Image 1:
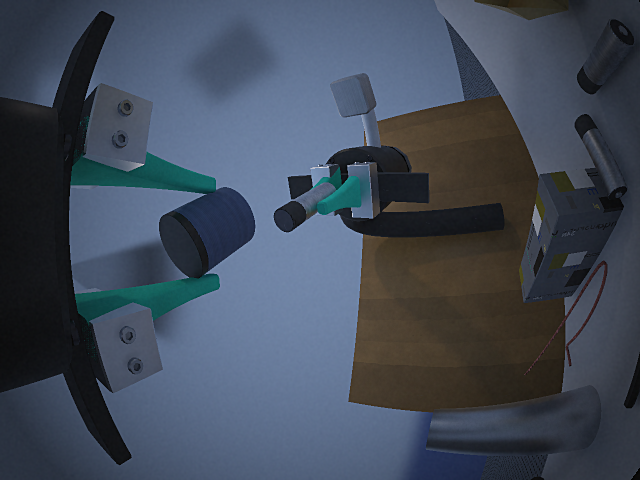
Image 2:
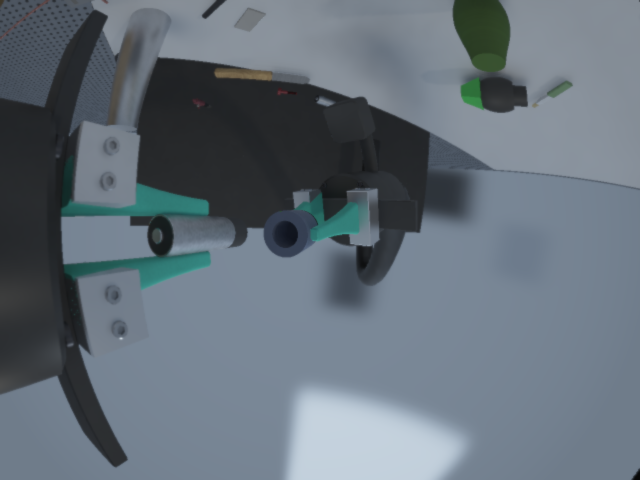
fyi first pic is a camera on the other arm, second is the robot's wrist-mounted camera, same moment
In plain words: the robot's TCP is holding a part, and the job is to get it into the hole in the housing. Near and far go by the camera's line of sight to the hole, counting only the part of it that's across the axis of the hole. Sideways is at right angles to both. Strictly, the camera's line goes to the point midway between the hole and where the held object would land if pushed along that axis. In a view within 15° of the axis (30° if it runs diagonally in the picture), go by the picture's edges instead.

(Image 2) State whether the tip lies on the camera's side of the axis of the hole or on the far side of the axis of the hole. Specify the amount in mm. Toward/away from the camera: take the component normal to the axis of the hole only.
far side, 13.9 mm

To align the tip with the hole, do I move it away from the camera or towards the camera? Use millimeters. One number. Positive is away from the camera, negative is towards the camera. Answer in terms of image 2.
-13.9

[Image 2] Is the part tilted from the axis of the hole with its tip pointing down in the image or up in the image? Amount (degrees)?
down, 4°

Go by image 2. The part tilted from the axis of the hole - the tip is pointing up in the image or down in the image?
down
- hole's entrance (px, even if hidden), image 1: (231, 216)
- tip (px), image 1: (283, 220)
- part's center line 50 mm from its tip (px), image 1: (327, 192)
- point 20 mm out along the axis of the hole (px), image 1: (259, 200)
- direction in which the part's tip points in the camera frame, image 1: [-0.54, 0.44, -0.72]
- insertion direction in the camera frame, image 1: [-0.47, 0.44, -0.76]
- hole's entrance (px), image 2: (284, 234)
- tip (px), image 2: (235, 232)
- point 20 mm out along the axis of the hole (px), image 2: (271, 238)
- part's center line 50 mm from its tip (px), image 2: (159, 235)
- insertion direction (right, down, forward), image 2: [0.25, -0.11, 0.96]
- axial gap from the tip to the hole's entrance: 29.5 mm
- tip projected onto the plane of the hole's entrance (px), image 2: (260, 227)
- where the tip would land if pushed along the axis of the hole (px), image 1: (248, 246)
